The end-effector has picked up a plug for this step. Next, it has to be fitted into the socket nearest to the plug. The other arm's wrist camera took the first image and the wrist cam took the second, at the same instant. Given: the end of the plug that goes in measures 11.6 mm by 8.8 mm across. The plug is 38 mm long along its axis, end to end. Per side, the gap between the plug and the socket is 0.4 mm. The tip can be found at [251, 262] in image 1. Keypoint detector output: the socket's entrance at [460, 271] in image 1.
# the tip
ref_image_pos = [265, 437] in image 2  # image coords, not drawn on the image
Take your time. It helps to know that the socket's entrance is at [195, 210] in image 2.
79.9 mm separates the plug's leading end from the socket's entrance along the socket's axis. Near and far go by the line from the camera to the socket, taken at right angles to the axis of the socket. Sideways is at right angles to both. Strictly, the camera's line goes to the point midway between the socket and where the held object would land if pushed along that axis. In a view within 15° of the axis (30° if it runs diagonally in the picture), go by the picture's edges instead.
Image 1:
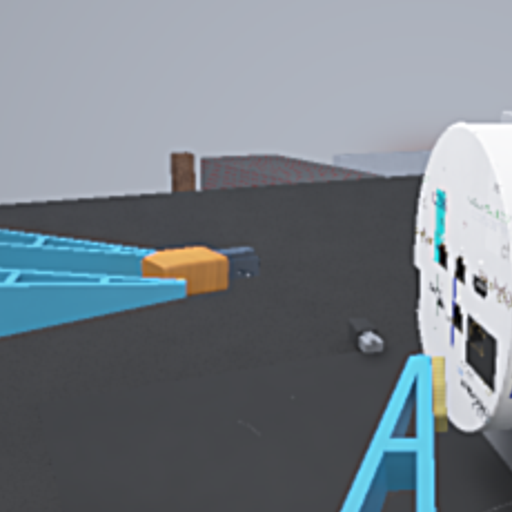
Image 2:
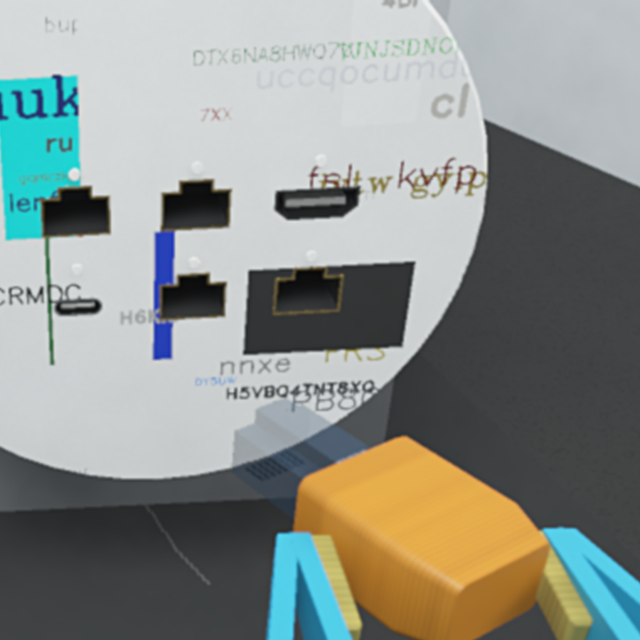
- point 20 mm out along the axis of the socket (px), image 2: [211, 260]
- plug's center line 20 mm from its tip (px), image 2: [377, 514]
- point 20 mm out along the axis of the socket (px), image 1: [410, 273]
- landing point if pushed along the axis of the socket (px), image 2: [187, 183]
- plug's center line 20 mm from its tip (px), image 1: [201, 269]
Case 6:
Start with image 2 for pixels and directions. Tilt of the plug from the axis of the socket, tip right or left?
left
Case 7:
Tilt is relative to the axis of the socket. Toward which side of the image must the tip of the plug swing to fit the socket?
Right
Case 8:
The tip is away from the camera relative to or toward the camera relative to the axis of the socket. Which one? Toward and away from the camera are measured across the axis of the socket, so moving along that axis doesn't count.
toward
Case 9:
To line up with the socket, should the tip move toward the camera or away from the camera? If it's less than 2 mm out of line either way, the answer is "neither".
away
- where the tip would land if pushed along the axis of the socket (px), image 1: [459, 256]
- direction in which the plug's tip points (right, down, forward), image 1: [0.69, -0.12, 0.71]
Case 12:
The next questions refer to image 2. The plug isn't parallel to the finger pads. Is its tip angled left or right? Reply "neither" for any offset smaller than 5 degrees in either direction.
left
